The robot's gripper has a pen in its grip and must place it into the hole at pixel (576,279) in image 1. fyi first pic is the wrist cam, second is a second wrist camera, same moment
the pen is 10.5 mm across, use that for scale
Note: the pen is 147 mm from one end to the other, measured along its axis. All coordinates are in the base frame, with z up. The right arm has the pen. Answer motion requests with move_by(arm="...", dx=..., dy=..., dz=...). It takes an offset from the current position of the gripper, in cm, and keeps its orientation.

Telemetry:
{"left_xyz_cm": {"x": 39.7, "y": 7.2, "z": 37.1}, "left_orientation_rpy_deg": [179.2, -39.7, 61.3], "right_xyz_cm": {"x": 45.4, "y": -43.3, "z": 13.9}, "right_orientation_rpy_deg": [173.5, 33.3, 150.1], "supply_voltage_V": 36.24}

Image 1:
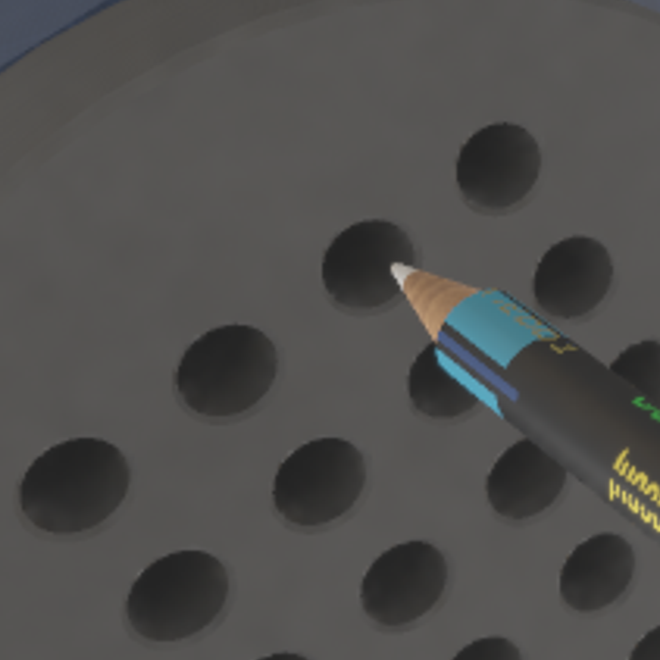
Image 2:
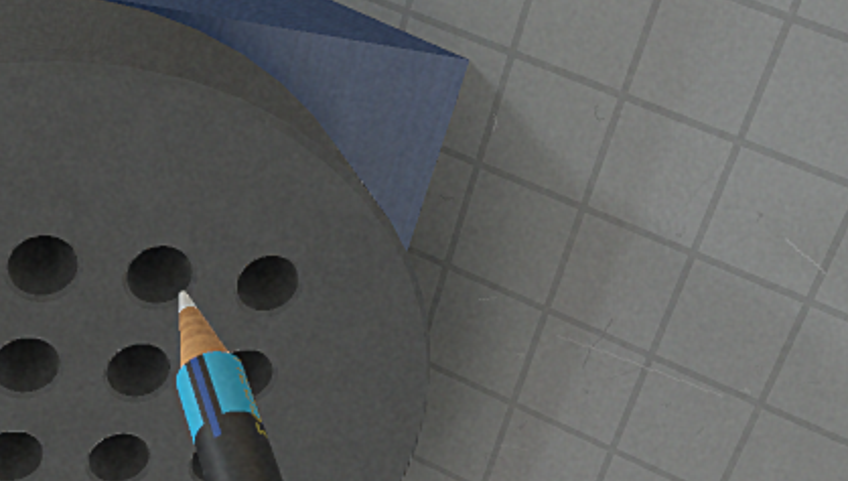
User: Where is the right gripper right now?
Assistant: {"x": 45.4, "y": -43.3, "z": 13.9}
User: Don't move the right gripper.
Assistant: move_by(arm="right", dx=0.0, dy=0.0, dz=0.0)
